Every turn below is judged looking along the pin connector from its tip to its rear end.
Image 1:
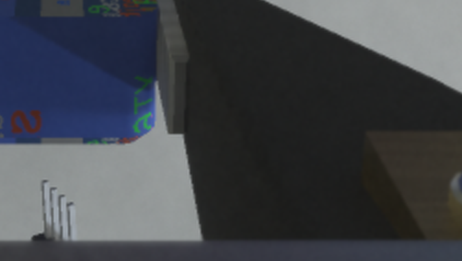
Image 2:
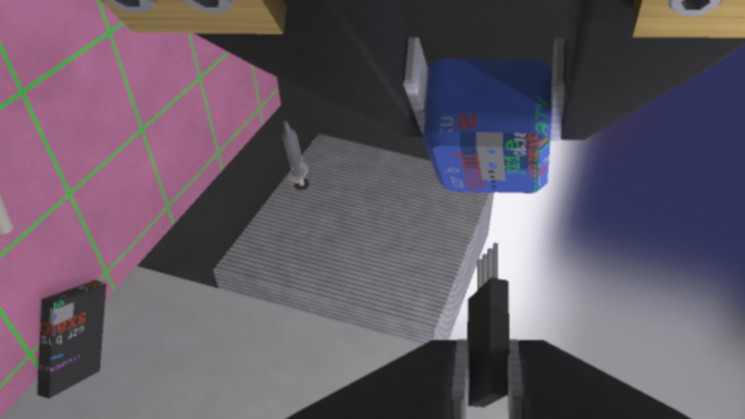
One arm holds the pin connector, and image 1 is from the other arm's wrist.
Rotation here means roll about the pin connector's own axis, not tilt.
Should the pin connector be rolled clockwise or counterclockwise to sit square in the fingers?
clockwise
